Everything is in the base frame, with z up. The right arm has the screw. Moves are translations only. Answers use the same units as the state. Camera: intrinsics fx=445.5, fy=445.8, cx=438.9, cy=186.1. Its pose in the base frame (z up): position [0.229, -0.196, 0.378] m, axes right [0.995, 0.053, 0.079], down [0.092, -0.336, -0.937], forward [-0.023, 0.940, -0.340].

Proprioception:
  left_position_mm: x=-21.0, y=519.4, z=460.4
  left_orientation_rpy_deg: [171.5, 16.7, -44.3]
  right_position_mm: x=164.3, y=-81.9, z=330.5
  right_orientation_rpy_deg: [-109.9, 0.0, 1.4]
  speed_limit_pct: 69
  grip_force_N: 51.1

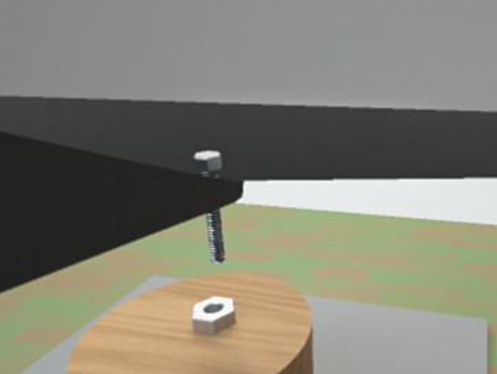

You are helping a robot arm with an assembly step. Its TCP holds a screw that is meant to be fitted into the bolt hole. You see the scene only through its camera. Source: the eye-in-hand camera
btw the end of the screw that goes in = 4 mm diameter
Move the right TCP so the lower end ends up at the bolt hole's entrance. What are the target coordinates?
x=161.2, y=-81.7, z=313.8
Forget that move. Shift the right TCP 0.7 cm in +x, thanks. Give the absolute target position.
x=171.3, y=-81.9, z=330.5
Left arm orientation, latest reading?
[171.5, 16.7, -44.3]
